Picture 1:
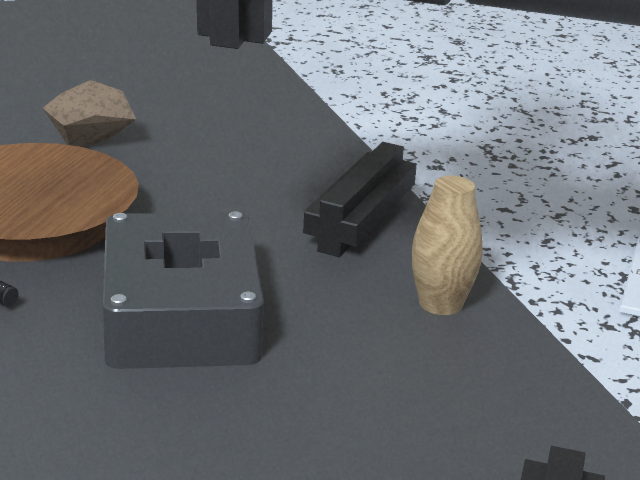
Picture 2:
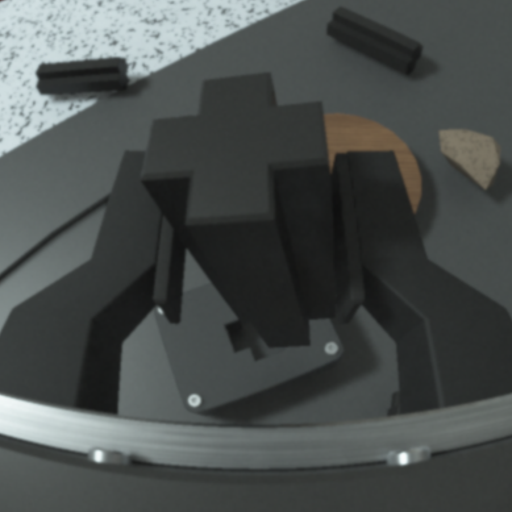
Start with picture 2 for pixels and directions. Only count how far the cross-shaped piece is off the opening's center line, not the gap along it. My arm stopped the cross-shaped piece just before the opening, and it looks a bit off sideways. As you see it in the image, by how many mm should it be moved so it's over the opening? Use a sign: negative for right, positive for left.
+14 mm

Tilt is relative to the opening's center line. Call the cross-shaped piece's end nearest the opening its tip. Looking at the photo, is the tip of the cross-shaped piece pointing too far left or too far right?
It's pointing too far right.

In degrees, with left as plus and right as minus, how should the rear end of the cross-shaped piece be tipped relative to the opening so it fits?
-5°

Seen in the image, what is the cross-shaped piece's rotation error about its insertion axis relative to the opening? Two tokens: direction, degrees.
clockwise 21

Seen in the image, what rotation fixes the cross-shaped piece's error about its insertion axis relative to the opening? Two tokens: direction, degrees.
anticlockwise 21

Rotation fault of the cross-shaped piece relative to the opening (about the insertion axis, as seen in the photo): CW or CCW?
CW

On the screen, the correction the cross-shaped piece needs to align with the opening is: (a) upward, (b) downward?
(a) upward

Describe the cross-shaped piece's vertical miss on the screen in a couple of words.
Too far down

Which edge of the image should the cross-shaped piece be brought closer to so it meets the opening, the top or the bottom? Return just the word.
top
